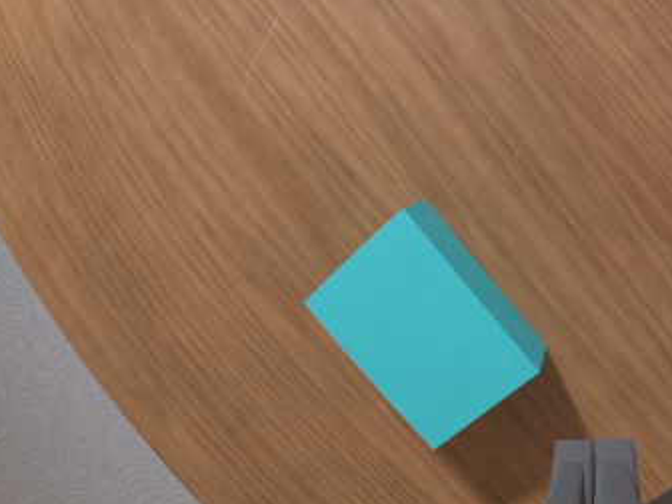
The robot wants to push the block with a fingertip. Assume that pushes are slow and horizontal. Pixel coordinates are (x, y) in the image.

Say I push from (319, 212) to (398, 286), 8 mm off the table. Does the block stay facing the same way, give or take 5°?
Yes.
